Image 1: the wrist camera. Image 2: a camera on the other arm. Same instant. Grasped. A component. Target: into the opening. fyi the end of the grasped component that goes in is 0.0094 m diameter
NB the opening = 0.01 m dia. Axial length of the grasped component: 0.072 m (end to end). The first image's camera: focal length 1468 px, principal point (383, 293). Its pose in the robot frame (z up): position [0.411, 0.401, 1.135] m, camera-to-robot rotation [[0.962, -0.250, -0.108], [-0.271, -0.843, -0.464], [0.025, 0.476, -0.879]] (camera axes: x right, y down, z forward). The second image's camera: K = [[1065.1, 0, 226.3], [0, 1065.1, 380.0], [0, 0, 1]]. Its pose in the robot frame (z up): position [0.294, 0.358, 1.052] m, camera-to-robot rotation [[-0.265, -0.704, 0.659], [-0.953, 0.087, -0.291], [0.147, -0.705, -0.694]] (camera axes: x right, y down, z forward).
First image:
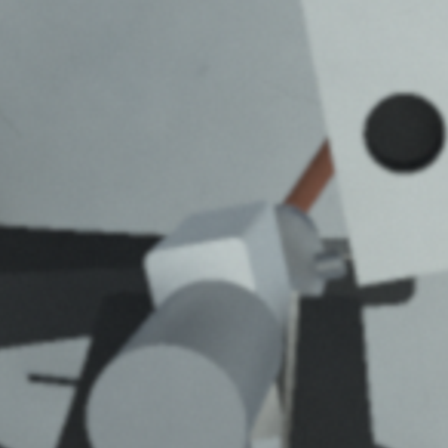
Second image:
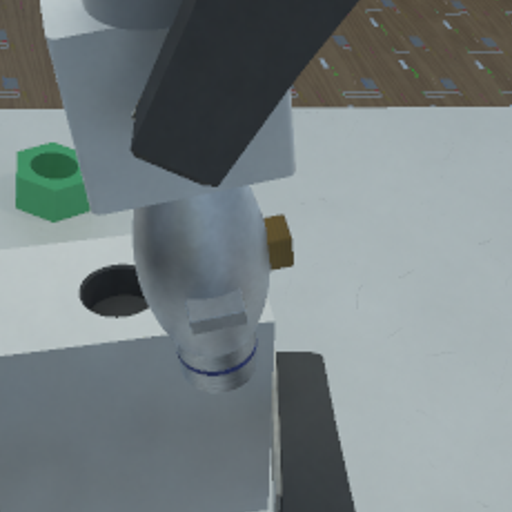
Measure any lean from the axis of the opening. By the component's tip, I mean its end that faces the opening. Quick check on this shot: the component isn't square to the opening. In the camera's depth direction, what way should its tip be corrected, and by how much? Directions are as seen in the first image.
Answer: Toward the camera, 5°
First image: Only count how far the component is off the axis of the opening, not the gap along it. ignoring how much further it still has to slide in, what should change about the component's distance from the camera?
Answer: make it closer
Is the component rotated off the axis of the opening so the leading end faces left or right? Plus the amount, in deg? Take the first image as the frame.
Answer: right, 4°
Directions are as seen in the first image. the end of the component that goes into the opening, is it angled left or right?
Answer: right
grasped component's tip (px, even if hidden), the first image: (283, 239)
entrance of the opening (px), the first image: (404, 133)
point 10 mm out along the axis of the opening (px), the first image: (405, 153)
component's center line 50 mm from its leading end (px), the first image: (214, 348)
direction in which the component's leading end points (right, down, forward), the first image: [0.07, -0.24, 0.97]
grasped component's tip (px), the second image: (219, 364)
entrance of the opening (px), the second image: (119, 290)
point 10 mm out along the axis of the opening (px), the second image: (113, 229)
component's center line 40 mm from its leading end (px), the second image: (173, 79)
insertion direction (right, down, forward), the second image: [0.01, 0.70, 0.72]
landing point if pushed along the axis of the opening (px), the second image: (220, 375)
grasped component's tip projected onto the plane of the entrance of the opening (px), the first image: (284, 235)
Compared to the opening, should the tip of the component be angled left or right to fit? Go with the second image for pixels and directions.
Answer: Left.
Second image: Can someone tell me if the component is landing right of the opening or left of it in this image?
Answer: It's landing right of it.
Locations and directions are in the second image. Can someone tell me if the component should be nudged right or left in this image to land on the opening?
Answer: It should be nudged left.
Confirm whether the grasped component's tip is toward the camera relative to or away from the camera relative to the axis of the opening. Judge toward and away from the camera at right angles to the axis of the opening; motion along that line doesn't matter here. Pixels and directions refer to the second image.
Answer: toward
